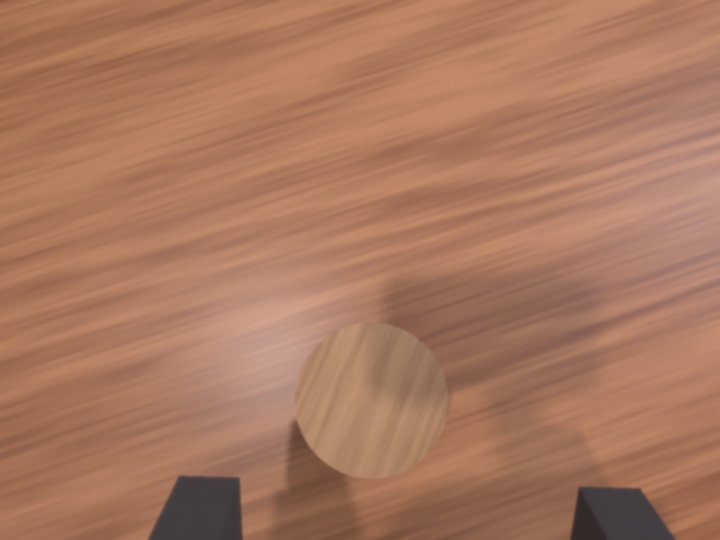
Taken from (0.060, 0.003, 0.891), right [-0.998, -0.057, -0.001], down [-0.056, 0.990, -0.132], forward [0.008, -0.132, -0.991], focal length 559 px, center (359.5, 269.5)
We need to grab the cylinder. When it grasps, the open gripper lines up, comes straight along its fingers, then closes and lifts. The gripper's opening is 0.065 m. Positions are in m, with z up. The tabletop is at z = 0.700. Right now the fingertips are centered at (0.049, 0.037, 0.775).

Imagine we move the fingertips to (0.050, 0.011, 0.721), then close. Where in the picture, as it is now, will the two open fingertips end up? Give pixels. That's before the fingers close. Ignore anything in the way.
(282, 372) and (499, 378)

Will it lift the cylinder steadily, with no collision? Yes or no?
Yes

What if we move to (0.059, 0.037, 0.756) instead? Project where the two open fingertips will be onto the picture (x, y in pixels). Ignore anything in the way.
(216, 489) and (496, 496)
